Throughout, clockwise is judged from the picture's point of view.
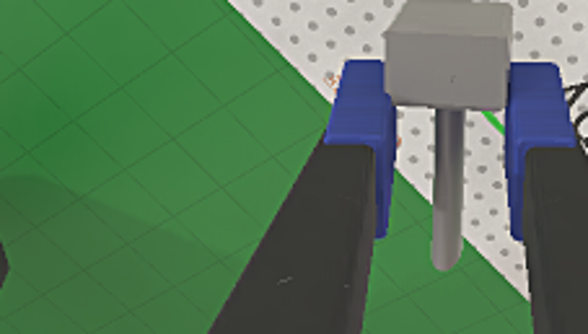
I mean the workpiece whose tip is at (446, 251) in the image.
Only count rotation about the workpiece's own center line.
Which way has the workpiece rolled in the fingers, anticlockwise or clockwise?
Clockwise

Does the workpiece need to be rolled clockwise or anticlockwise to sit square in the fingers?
Anticlockwise
